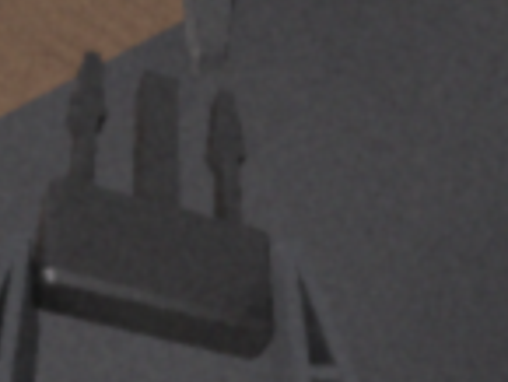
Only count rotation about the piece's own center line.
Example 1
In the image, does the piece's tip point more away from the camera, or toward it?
away

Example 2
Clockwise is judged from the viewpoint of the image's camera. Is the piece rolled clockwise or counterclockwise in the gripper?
clockwise
